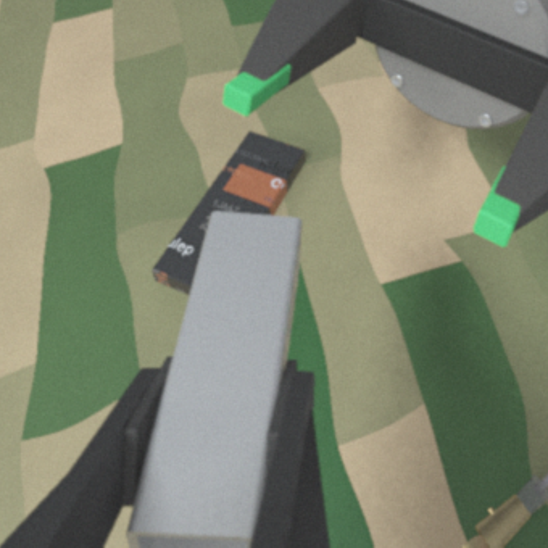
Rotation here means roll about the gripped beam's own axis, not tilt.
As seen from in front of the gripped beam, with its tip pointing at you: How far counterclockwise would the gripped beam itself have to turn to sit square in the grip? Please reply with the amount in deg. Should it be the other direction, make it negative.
-5
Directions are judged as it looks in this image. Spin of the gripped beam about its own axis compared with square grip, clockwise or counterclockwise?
Clockwise
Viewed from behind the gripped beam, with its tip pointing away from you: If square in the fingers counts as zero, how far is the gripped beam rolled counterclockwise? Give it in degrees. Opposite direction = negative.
-5
